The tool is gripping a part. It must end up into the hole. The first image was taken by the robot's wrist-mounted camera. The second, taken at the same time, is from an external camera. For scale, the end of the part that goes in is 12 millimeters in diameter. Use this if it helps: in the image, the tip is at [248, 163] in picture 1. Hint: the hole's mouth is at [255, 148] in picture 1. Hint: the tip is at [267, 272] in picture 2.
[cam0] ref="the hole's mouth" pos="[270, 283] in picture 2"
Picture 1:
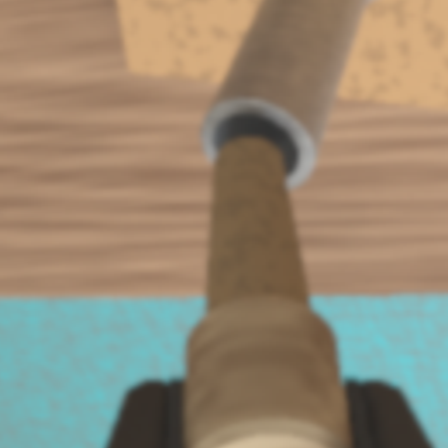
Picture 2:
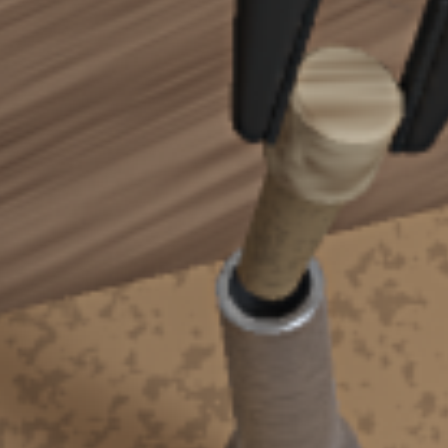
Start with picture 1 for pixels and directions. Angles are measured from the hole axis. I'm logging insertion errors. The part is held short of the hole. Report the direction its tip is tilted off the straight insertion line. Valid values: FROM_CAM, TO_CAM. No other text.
FROM_CAM
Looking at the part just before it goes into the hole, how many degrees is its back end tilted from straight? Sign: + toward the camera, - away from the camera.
+6°
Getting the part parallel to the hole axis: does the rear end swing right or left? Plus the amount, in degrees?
Left, 18°
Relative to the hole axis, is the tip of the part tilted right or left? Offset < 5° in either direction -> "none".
Left
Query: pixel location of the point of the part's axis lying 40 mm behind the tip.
[267, 444]
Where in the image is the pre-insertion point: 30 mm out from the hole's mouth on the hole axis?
[182, 327]
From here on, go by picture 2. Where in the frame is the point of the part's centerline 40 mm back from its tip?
[340, 107]
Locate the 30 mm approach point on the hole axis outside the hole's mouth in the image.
[255, 167]
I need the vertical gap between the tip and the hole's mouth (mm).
3 mm
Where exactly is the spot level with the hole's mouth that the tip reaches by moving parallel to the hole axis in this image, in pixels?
[269, 284]
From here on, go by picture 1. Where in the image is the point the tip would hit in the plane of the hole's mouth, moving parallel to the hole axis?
[254, 148]
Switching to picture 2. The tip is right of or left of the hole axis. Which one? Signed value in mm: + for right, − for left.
0
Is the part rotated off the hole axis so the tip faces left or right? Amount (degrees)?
Left, 19°
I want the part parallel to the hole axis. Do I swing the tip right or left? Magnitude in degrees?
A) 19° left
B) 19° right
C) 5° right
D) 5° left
B
